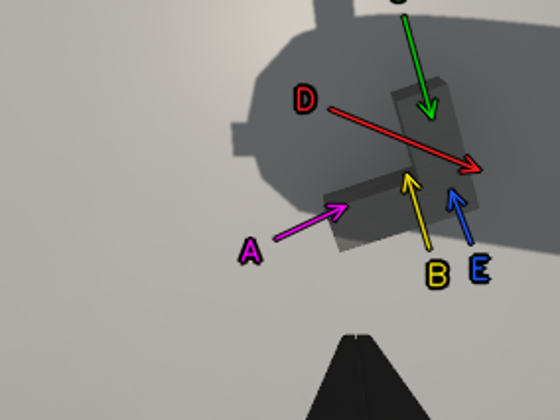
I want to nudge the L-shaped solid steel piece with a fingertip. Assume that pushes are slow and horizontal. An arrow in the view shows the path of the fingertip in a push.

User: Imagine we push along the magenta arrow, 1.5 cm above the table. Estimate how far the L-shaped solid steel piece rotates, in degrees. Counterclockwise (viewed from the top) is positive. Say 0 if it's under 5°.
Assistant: 0
